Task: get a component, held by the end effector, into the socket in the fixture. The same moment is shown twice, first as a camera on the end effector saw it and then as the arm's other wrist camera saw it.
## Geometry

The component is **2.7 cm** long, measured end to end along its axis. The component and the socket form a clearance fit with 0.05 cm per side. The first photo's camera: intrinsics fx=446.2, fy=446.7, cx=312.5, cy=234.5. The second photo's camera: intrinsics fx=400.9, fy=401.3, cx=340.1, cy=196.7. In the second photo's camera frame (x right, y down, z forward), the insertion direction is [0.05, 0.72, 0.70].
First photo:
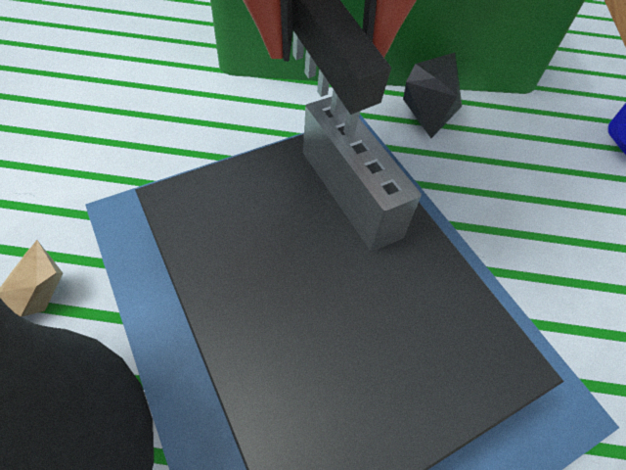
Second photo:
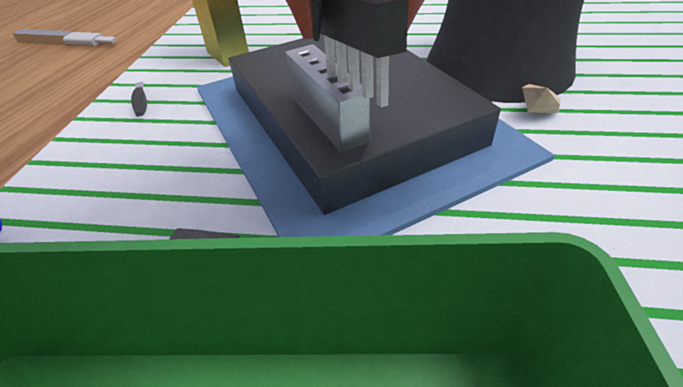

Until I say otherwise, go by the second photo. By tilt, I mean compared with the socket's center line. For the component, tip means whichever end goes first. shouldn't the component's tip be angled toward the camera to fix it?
no

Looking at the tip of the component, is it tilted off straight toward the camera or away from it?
Toward

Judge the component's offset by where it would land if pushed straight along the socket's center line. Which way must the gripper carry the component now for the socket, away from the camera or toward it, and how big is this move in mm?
Away from the camera, 19.3 mm.

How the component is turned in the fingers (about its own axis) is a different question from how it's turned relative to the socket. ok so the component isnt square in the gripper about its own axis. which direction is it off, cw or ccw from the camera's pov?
ccw
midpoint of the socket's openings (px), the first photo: (359, 147)
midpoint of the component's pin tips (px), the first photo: (322, 93)
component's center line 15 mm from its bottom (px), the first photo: (327, 53)
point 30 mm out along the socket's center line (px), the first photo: (379, 50)
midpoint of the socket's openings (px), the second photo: (324, 70)
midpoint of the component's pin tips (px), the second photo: (354, 88)
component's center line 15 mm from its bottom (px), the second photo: (352, 39)
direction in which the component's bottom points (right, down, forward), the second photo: [0.06, 0.82, 0.57]
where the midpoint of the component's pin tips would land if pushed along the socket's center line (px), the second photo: (354, 96)
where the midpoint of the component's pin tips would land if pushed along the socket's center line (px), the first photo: (321, 100)
